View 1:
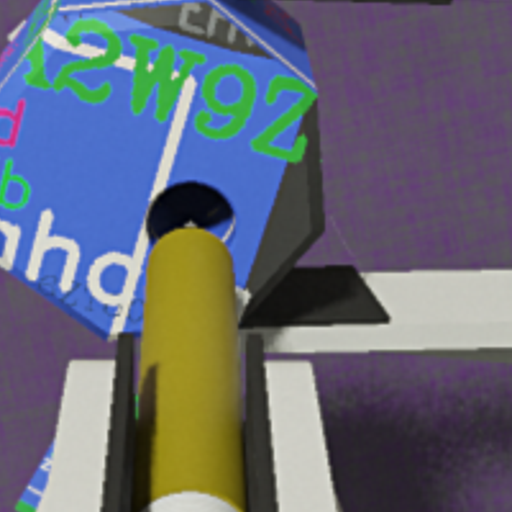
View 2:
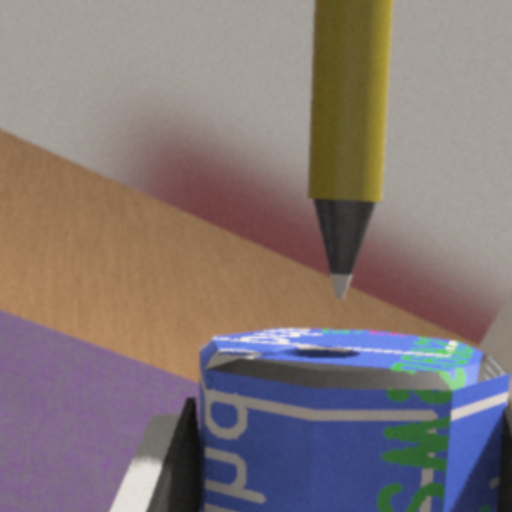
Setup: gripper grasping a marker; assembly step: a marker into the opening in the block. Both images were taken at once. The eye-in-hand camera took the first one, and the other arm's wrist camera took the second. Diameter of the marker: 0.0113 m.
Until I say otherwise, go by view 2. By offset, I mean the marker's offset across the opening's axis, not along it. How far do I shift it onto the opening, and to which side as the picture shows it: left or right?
3 mm to the left
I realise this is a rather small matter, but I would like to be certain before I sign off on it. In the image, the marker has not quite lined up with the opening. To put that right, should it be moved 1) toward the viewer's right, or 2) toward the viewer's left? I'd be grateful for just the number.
2
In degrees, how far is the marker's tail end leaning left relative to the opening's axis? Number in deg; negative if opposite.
0
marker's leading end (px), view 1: (190, 226)
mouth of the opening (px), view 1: (190, 227)
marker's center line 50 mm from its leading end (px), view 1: (190, 399)
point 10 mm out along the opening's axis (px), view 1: (190, 254)
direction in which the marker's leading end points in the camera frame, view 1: [-0.01, -0.51, 0.86]
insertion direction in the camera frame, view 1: [-0.01, -0.51, 0.86]
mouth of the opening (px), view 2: (316, 351)
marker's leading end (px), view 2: (340, 298)
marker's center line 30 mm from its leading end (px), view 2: (349, 91)
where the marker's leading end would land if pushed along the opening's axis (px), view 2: (337, 352)
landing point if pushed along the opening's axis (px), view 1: (190, 204)
